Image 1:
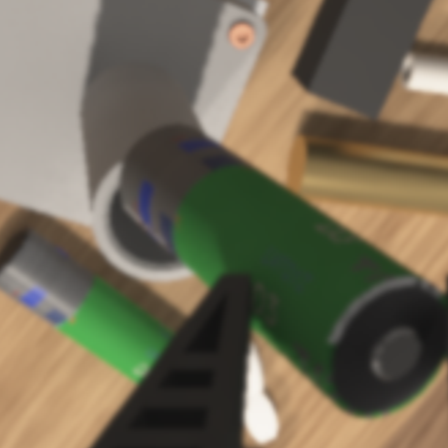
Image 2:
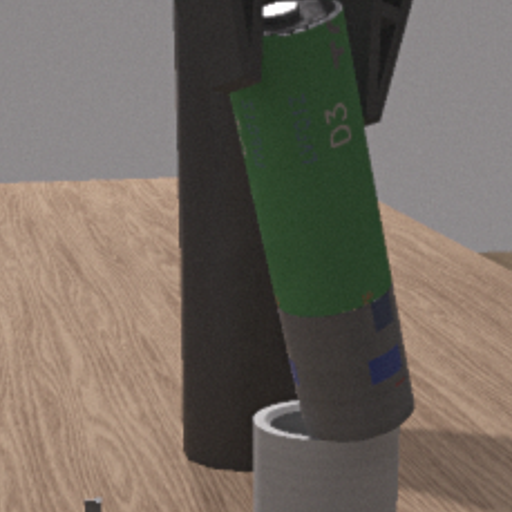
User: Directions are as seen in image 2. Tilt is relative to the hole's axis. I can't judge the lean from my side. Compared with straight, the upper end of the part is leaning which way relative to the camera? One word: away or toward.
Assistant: toward

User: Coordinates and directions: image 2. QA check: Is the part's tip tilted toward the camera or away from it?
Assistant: The tip is tilted 12° away from the camera.

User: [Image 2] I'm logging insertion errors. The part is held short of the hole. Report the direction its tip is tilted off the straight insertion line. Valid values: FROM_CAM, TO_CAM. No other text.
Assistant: FROM_CAM

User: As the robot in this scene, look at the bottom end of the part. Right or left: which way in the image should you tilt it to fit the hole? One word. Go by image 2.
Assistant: left

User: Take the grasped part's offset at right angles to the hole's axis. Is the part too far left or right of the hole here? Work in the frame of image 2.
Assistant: right

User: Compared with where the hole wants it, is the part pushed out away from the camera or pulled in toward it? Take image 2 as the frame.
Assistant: Pulled in
